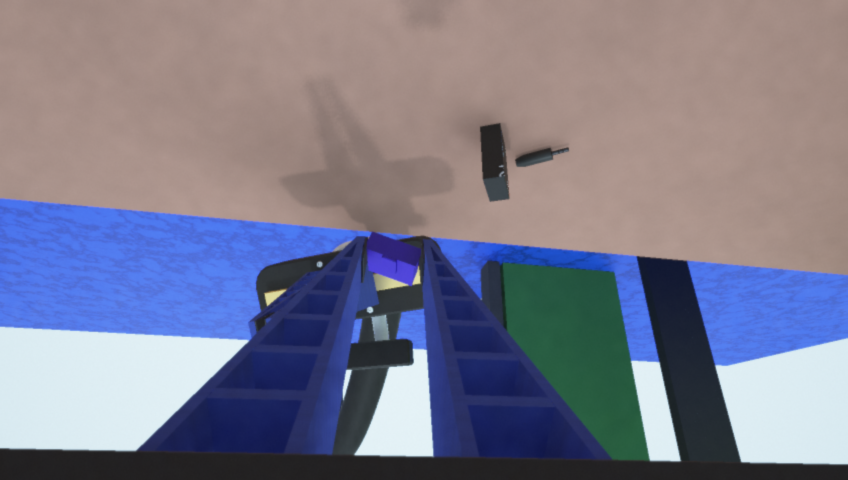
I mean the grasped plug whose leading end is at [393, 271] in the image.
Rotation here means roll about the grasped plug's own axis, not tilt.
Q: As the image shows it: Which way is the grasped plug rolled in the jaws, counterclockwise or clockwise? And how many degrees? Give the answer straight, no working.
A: 19° clockwise
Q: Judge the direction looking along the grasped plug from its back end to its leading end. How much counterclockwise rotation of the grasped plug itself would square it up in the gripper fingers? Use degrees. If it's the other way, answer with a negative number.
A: 19
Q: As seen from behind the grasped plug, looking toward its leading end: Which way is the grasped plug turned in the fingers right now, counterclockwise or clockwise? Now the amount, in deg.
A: 19° clockwise
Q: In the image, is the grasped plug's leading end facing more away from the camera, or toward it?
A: away
